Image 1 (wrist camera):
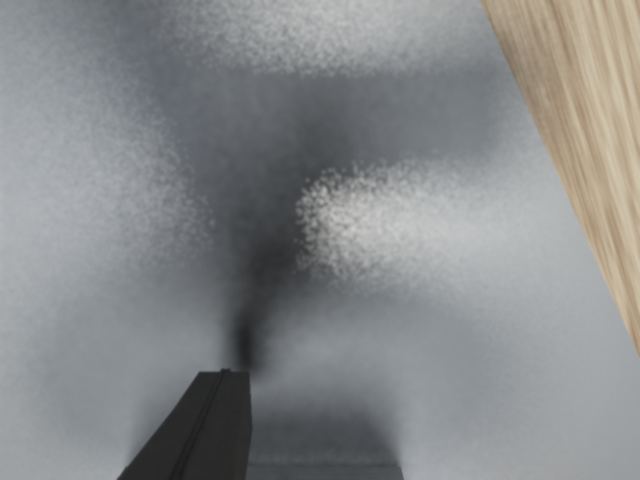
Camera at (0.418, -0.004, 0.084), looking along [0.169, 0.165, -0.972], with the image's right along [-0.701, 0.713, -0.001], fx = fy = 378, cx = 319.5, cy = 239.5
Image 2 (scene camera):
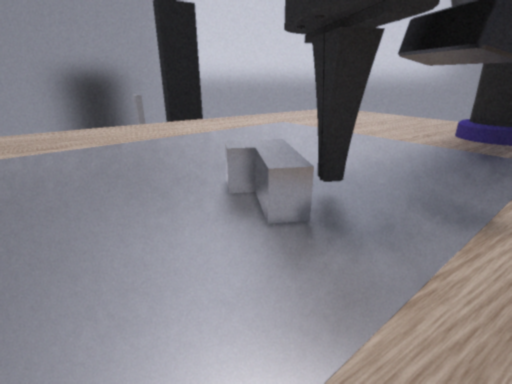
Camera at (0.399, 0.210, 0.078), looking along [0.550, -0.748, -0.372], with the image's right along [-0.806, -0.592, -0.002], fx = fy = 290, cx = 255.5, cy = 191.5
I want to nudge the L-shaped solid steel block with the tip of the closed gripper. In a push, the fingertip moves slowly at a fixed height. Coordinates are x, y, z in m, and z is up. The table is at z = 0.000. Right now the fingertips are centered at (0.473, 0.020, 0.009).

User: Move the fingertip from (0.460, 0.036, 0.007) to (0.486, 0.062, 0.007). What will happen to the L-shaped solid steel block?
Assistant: It slides, and turns clockwise by about 20° (seen from above).
